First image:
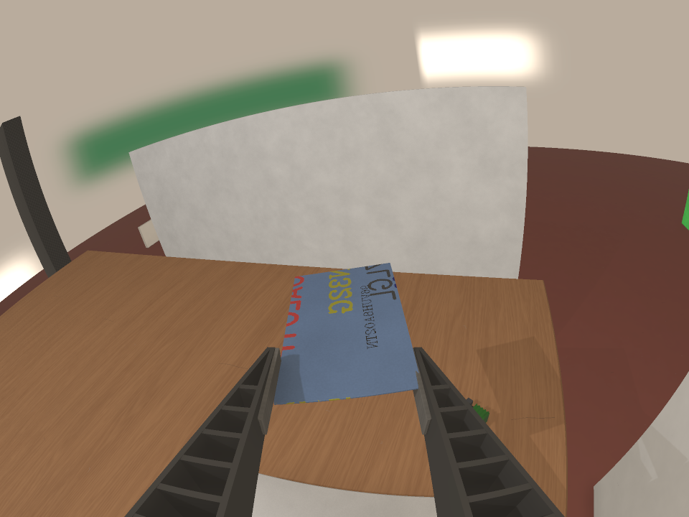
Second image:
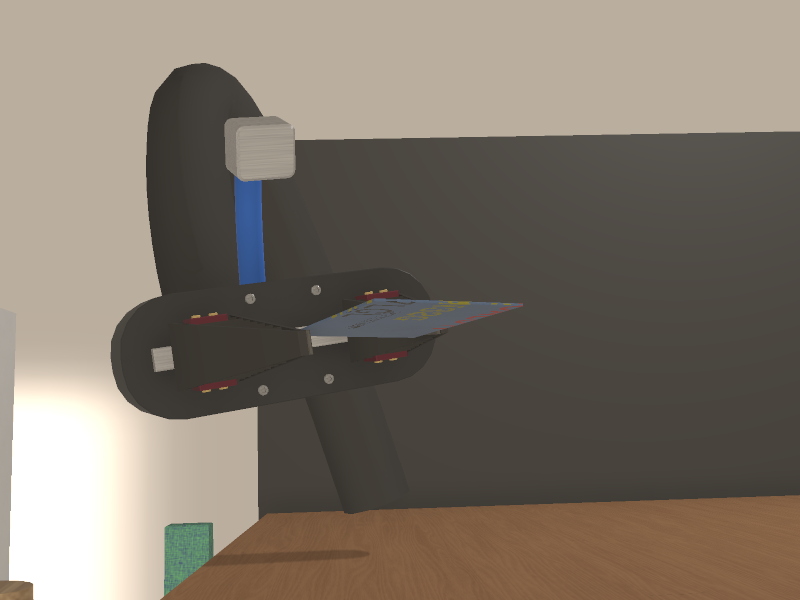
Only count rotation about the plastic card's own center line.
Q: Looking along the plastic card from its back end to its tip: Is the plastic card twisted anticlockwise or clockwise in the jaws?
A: anticlockwise
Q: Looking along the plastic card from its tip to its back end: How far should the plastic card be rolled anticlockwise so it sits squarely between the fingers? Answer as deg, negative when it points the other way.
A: +9
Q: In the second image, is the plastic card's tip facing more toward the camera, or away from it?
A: toward
